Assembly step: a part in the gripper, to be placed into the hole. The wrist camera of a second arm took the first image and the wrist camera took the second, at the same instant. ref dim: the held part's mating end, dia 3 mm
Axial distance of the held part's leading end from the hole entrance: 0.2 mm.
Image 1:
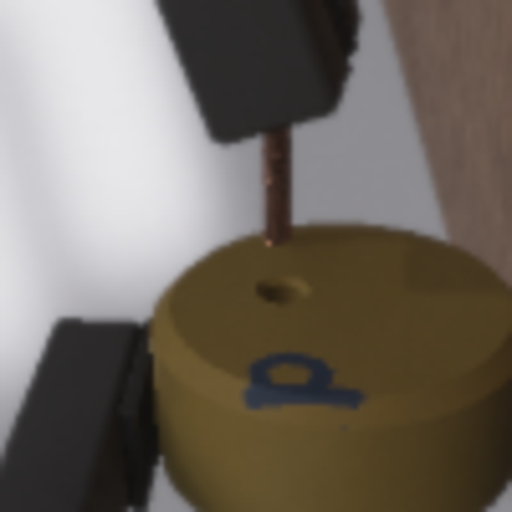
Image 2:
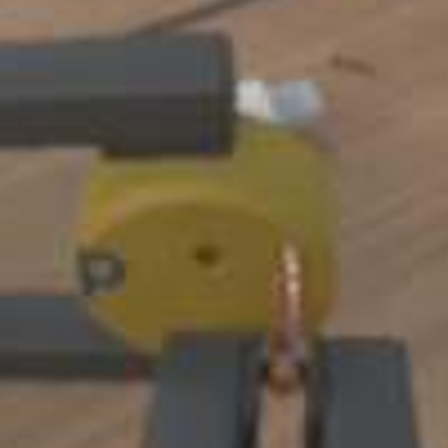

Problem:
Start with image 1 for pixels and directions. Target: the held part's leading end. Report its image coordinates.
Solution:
(277, 238)
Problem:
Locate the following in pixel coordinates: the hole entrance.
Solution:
(282, 289)
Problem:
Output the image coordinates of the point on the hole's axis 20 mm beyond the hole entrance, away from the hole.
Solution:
(281, 91)
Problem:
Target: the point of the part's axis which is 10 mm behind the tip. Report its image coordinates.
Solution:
(276, 148)
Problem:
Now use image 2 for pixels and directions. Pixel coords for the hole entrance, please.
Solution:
(209, 260)
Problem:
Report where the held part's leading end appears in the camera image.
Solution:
(289, 254)
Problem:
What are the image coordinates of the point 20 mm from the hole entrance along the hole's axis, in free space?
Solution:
(196, 387)
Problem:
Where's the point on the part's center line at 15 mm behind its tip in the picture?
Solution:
(285, 348)
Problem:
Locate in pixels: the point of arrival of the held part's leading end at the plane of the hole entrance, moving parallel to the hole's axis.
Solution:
(289, 254)
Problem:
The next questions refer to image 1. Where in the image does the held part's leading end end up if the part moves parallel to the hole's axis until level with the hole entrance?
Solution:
(277, 240)
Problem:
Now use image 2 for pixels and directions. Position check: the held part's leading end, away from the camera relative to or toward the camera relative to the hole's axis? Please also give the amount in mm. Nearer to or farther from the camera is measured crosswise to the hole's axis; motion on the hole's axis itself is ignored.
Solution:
2 mm toward
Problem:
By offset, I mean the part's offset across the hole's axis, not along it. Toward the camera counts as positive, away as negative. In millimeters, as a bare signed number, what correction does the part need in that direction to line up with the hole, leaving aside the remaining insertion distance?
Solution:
-2
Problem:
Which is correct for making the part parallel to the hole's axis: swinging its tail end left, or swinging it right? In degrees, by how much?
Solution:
0°
